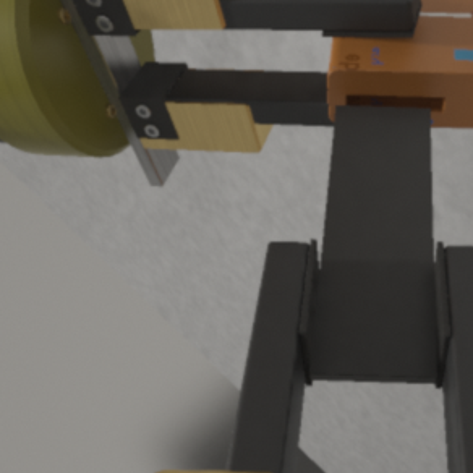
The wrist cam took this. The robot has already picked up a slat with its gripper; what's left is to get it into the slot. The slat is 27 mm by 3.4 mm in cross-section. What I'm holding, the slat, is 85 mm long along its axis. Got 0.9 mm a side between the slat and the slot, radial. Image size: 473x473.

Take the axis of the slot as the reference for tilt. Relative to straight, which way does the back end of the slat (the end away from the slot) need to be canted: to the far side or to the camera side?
Camera side
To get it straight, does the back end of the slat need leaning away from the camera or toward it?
Toward the camera
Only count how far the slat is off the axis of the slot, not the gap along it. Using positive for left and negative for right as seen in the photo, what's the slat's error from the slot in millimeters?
+3.4 mm
